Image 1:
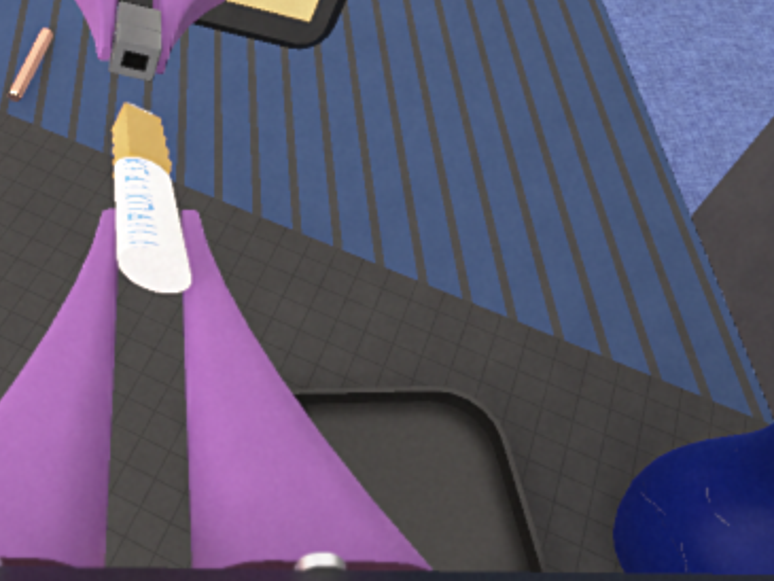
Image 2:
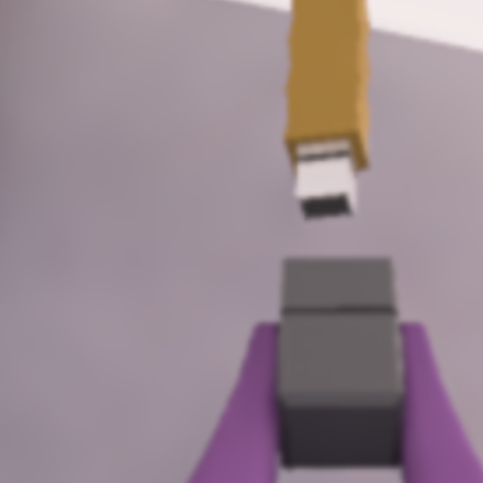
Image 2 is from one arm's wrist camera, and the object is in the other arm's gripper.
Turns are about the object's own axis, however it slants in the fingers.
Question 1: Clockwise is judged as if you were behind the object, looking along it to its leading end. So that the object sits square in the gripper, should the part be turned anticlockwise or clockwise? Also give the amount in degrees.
anticlockwise, 25.0°
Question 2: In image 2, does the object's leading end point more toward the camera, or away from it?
toward
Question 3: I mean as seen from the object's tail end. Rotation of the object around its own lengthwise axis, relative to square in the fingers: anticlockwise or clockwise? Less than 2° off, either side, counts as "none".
clockwise
